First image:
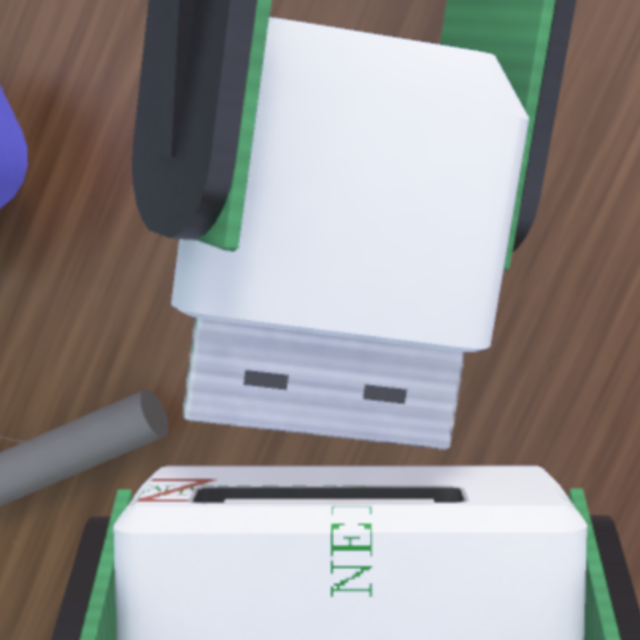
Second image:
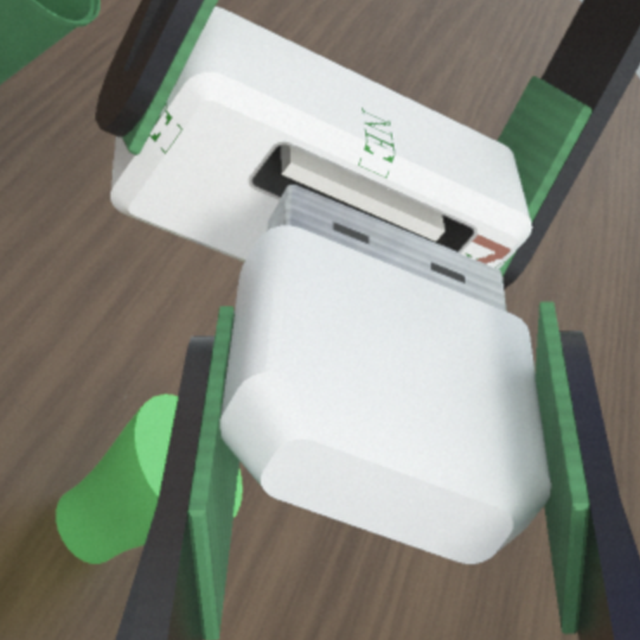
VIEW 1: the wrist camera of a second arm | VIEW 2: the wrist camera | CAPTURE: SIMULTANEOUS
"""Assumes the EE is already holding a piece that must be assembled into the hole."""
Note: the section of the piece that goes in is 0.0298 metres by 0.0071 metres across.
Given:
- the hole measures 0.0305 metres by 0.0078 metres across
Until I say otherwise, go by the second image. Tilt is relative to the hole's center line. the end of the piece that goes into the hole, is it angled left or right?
right

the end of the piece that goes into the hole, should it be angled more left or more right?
left

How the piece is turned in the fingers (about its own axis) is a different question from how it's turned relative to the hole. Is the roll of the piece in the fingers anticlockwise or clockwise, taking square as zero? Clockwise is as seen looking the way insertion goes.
Clockwise

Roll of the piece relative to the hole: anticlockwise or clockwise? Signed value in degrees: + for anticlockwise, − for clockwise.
+6.4

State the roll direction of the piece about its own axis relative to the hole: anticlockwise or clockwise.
Anticlockwise

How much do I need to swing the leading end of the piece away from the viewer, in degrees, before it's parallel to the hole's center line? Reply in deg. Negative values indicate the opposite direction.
-8.0
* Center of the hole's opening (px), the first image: (329, 495)
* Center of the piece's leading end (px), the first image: (316, 427)
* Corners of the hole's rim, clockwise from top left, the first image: (199, 487), (460, 487), (465, 503), (190, 503)
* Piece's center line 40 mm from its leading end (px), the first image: (369, 68)
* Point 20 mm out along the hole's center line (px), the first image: (329, 321)
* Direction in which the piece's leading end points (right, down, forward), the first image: [-0.15, 0.97, 0.17]
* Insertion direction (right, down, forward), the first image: [0.00, 0.99, 0.12]
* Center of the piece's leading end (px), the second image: (386, 247)
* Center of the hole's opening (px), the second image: (366, 207)
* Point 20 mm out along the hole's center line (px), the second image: (380, 318)
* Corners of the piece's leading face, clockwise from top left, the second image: (289, 181), (503, 270), (477, 310), (265, 224)
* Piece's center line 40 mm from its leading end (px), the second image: (388, 479)
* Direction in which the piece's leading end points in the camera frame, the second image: [-0.03, -0.52, 0.85]
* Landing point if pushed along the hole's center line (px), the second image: (380, 205)
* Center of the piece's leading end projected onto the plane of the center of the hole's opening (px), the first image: (316, 497)
